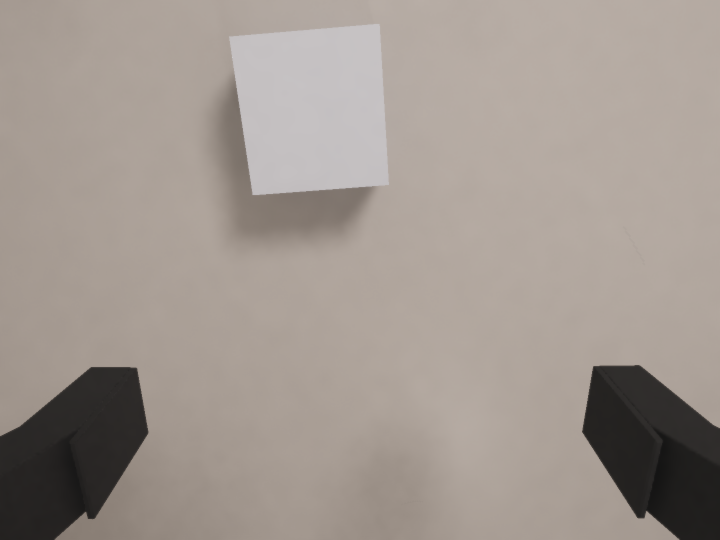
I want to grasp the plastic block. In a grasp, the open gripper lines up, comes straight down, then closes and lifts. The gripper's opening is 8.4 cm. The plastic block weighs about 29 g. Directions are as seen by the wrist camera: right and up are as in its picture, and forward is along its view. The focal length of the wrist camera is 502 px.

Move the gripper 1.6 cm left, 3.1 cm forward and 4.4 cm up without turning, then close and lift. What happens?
The fingers miss it, and close on air.

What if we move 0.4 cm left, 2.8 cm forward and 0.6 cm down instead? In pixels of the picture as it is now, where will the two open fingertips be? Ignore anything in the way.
(176, 393) and (518, 392)

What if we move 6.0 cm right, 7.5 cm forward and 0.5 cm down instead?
(414, 358) and (663, 357)
